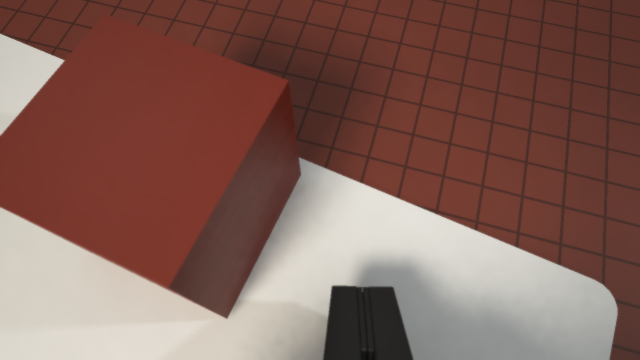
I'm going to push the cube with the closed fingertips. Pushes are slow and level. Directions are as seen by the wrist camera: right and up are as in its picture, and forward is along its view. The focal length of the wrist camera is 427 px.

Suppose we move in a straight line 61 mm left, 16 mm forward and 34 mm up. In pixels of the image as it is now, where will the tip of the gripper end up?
(176, 190)

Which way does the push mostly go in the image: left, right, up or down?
left

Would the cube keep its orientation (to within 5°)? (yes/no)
yes

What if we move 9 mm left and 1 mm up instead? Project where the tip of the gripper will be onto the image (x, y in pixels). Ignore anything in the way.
(330, 301)
